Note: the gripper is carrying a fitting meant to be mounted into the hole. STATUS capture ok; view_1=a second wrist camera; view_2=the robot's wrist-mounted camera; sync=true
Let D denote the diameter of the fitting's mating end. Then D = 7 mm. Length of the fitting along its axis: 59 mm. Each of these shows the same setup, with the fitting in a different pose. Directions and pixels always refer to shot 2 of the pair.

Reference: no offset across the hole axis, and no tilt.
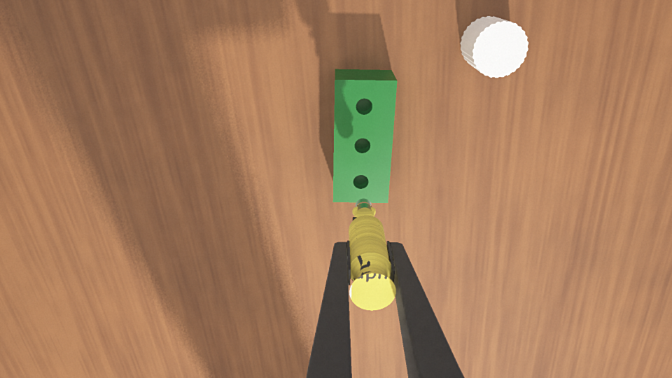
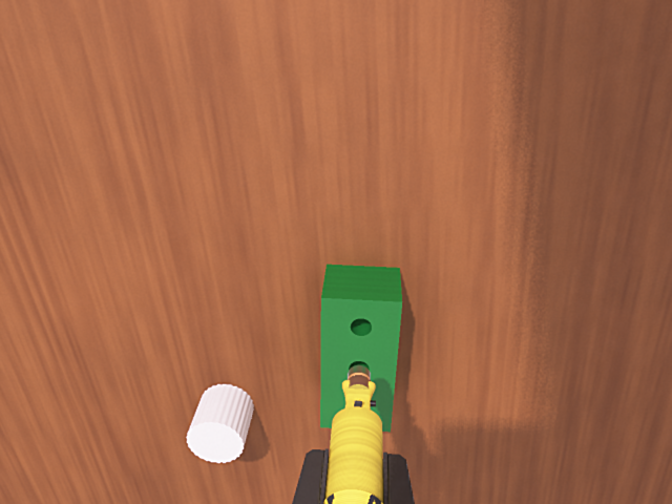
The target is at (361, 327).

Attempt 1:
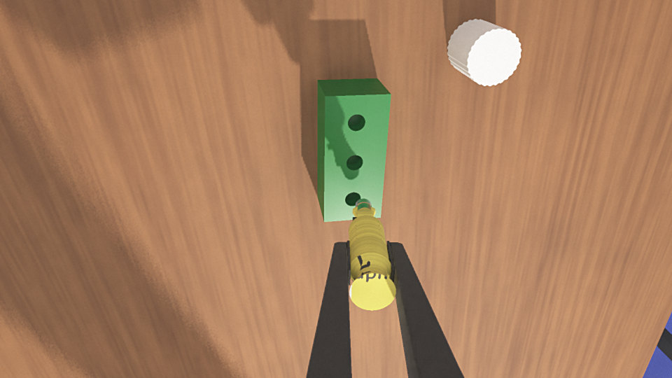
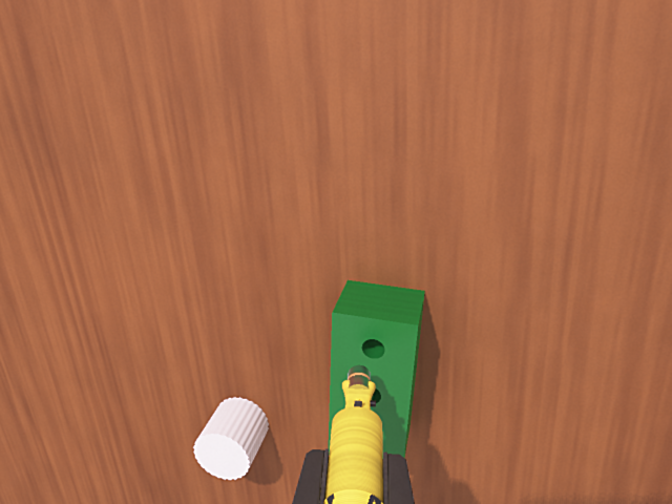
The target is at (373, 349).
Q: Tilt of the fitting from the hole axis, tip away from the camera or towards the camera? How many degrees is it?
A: 2° towards
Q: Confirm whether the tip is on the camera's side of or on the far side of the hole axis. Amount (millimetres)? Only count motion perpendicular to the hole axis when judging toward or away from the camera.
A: 3.2 mm to the far side
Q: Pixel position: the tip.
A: (359, 373)
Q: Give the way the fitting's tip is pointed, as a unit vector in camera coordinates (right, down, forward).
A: [0.06, -0.48, 0.87]

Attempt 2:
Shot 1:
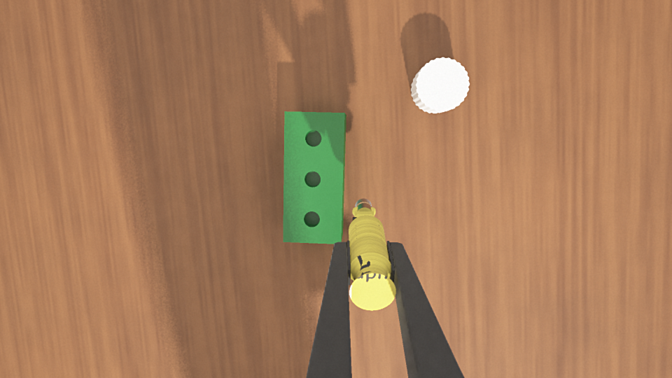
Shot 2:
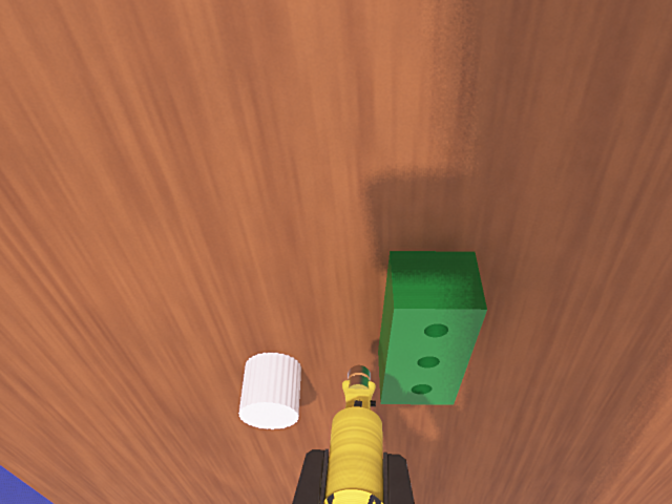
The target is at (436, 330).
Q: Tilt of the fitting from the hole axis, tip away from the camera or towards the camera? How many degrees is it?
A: 19° away
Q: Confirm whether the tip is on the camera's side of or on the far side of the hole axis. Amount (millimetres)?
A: 6.0 mm to the far side
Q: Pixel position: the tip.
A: (359, 373)
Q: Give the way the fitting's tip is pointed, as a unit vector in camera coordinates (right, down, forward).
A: [0.06, -0.48, 0.87]

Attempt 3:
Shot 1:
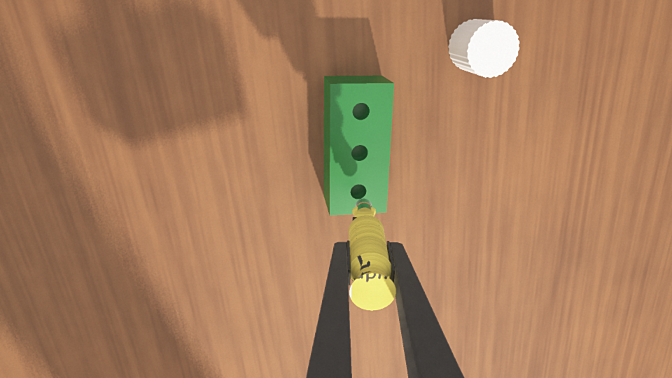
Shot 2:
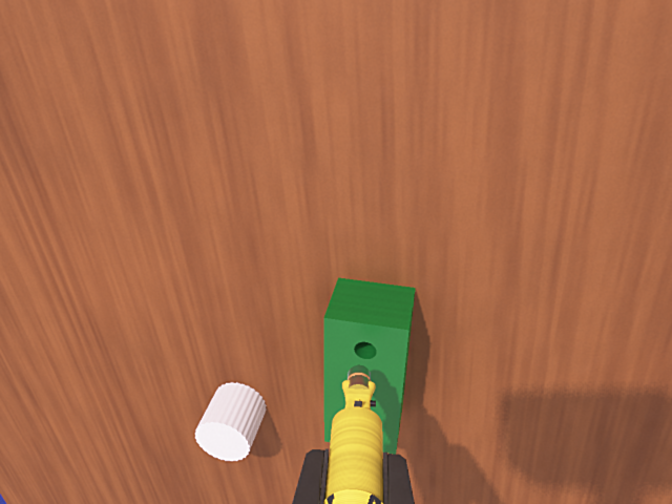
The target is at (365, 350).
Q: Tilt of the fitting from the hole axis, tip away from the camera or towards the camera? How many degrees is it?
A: 5° away
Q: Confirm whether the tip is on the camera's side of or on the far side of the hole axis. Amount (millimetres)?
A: 1.4 mm to the camera's side
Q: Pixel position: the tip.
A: (359, 373)
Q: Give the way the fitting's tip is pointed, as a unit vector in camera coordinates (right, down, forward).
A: [0.06, -0.48, 0.87]

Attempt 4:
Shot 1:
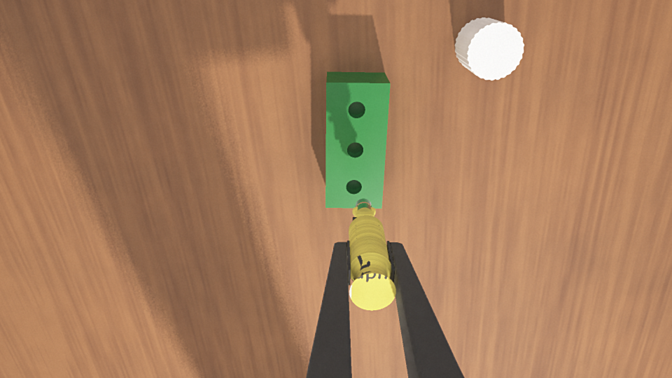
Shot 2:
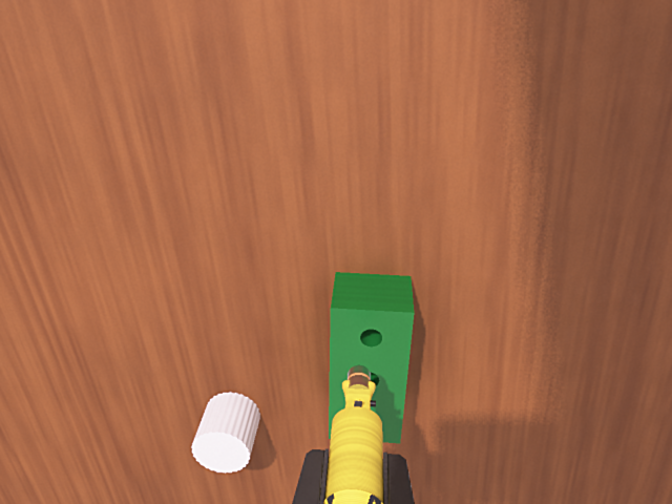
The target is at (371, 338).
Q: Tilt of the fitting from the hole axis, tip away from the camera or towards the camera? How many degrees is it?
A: 0°
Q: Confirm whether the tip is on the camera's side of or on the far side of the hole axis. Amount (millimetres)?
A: 0.1 mm to the camera's side
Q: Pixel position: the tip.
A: (359, 373)
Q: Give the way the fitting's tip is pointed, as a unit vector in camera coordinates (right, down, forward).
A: [0.06, -0.48, 0.87]

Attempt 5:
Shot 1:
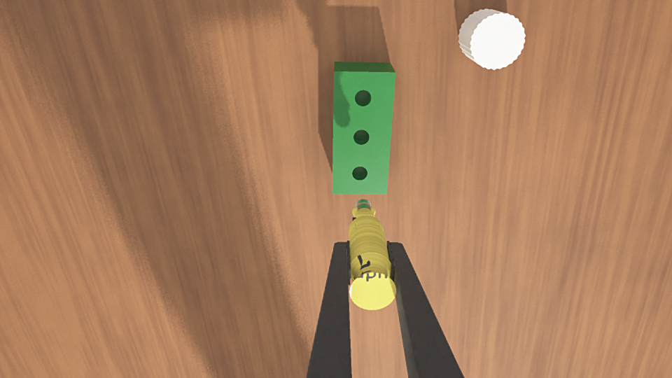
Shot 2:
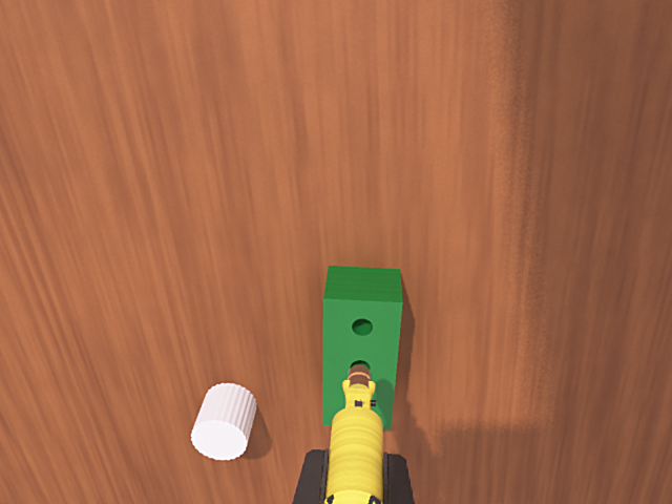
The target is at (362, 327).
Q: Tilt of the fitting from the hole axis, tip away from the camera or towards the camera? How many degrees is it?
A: 0°
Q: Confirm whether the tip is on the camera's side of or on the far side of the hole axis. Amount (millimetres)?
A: 3.1 mm to the camera's side
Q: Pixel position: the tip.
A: (359, 372)
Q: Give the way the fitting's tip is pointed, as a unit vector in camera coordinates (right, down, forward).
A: [0.07, -0.49, 0.87]
